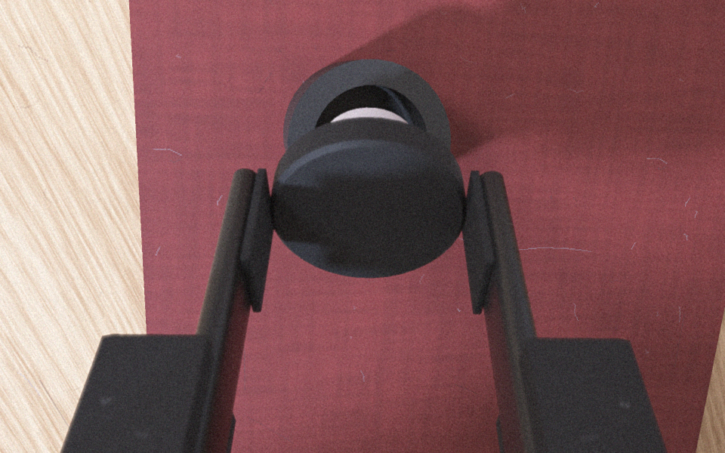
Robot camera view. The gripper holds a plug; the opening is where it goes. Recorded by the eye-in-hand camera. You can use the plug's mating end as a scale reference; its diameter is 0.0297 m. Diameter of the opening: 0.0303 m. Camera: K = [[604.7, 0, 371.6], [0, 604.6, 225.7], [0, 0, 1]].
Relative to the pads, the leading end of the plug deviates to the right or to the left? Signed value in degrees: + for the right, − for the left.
0

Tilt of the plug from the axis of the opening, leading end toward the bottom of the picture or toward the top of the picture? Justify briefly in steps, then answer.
Leading end at (368, 147)
20 mm back along its center line: (368, 207)
If it were straight, that would be at (386, 159)
The difference has a component of 50.0 px toward the bottom of the picture
At about 4.68 px/mm, that's 50.0 / 4.68 = 10.7 mm
Its back end leans asin(10.7 / 20) = 32° that way, so its leading end points toward the top of the picture
Final answer: Up

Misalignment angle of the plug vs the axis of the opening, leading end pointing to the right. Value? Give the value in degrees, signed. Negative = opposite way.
9

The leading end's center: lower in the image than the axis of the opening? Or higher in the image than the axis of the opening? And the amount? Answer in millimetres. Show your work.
Leading end at (368, 147), opening at (371, 145)
Gap along the axis ≈ 12.0 mm
Pushed straight in, it lands at (360, 141)
Its miss has a component of 3.8 px toward the top of the picture
Scale that way ≈ 3.9 px/mm
Offset = 3.8 / 3.9 = 1.0 mm
Final answer: 1.0 mm higher
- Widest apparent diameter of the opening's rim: 118 px
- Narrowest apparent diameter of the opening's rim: 114 px
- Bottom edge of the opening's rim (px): (371, 202)
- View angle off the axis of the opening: 13°
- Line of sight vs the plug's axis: 40°
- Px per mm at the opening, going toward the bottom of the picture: 3.9
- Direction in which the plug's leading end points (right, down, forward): [0.00, -0.73, 0.68]
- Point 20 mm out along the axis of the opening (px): (387, 155)
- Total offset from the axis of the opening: 2.9 mm
